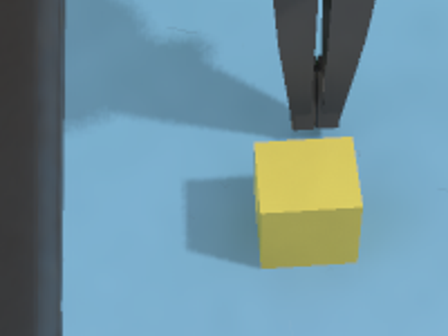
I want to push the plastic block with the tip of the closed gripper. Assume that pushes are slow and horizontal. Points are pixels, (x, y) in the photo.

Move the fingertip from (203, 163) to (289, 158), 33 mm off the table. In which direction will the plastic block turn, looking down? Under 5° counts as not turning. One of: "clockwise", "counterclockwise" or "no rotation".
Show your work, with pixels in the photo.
In the photo, it goes mostly right.
The center of mass is at (306, 203). Projected to the push's height, it's at (307, 182).
The push's line passes above the center of mass.
Pushing right, above the center of mass, turns it clockwise.
Answer: clockwise
